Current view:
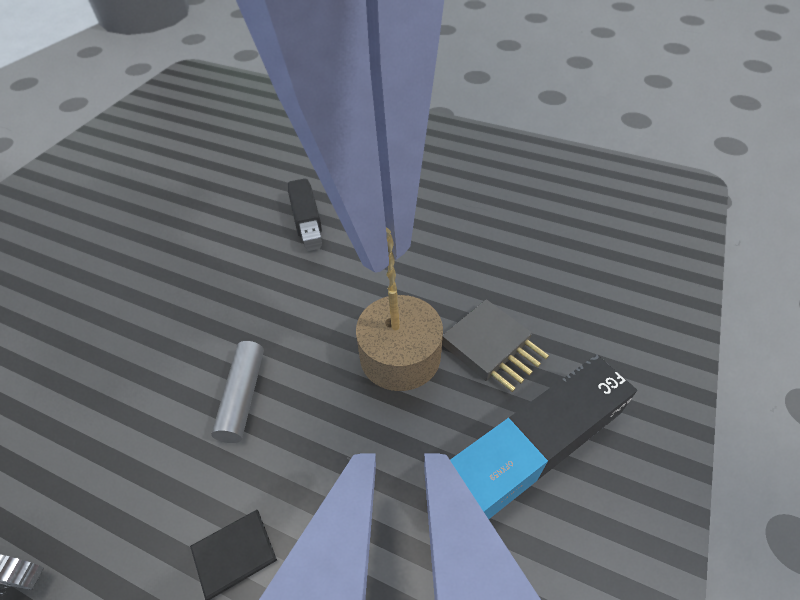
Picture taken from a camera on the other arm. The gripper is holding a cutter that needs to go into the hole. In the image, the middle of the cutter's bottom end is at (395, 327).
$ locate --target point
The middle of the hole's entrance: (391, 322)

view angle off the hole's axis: 36°
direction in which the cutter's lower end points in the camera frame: [0.04, 0.57, 0.82]

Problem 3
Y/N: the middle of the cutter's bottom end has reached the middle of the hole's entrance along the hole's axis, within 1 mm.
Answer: yes
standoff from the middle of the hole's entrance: 0.2 mm
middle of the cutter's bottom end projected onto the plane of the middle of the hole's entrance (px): (395, 327)
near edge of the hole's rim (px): (391, 327)

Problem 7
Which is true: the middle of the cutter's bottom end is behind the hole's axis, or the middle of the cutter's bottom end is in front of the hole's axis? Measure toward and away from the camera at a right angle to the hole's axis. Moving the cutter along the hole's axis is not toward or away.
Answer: in front

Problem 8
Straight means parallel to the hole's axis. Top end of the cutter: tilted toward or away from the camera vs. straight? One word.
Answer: toward

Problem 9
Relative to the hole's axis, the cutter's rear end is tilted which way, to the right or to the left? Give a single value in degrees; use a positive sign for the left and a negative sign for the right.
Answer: 1
